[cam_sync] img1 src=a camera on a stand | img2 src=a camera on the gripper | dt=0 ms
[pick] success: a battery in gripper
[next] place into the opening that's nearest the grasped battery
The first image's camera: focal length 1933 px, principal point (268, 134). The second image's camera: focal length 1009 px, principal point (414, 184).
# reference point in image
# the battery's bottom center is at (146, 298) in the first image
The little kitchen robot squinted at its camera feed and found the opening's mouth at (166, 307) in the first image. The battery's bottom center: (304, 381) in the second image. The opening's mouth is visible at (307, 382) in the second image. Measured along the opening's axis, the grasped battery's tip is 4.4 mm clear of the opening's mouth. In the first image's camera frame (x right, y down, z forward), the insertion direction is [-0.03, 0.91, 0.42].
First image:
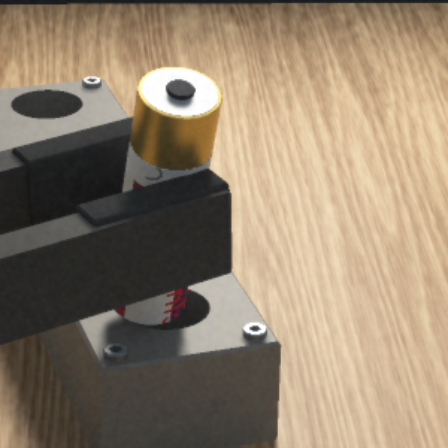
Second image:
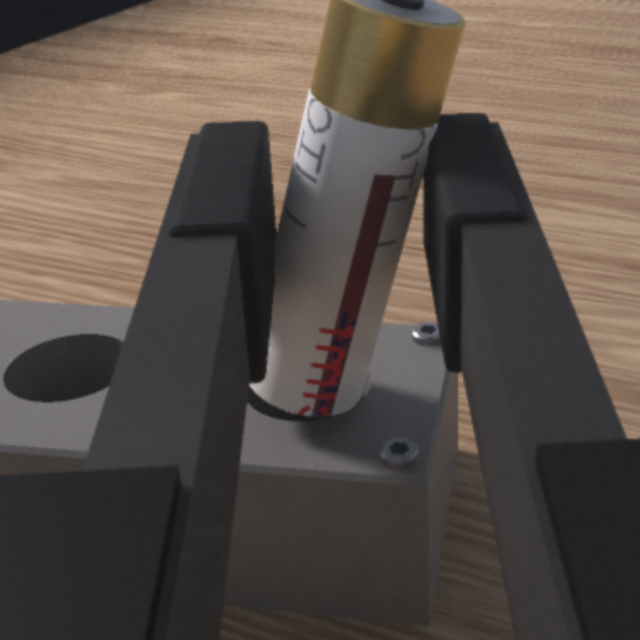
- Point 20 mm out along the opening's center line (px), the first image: (167, 241)
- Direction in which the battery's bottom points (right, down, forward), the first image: [-0.16, 0.78, 0.61]
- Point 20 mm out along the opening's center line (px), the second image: (301, 287)
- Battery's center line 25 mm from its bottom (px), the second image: (335, 259)
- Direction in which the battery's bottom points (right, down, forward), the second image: [-0.25, 0.90, 0.37]
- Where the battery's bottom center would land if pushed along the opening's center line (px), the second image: (305, 401)
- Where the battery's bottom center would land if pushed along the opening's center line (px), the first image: (146, 312)
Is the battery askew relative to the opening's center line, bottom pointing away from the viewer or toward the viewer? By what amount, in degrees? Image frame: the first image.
13.7° away
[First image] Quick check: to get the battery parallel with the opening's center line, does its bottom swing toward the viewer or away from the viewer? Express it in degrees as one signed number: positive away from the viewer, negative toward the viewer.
-13.7
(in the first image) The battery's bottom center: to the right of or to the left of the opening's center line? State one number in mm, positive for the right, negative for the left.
-5.4
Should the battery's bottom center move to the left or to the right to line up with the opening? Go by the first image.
Right
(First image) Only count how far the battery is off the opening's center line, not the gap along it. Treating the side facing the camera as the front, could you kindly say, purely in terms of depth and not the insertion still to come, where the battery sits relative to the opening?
In front of it
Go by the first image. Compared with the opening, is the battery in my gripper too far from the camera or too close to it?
It's too close to the camera.
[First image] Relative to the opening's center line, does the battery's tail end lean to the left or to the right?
Right
